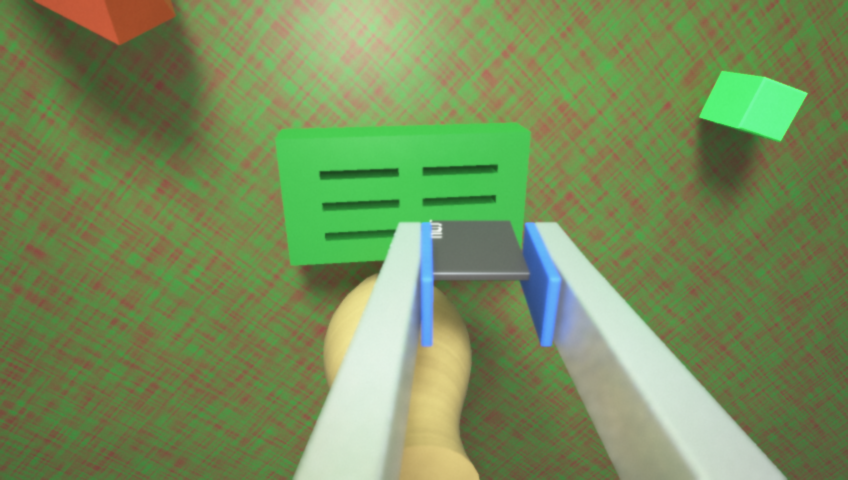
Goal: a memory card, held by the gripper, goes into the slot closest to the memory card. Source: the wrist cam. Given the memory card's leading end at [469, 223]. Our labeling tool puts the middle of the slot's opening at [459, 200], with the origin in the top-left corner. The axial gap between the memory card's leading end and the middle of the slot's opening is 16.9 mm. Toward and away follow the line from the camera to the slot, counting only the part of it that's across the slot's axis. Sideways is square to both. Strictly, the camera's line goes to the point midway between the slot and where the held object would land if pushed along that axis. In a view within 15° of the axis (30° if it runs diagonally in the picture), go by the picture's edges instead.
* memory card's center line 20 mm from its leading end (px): [476, 254]
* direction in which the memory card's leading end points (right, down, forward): [0.00, -0.44, 0.90]
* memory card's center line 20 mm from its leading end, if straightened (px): [485, 251]
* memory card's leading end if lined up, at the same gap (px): [470, 219]
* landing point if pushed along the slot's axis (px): [459, 204]

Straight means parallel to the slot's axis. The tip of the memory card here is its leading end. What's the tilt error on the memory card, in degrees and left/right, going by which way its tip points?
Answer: 8° right

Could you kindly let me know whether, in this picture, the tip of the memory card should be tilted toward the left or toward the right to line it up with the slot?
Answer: The tip should be tilted toward the left.

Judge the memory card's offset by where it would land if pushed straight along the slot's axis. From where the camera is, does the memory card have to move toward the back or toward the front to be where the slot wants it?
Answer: front
